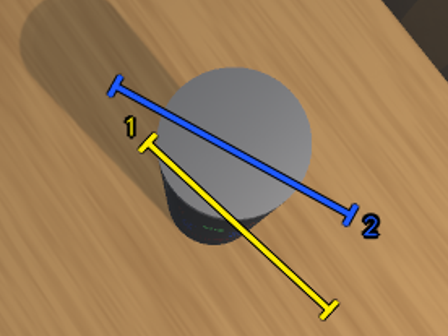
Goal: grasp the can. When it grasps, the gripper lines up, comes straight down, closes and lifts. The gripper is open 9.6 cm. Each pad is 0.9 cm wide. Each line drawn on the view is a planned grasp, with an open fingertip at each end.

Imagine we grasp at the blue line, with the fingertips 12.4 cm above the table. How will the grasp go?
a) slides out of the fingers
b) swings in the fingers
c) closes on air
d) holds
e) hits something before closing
d
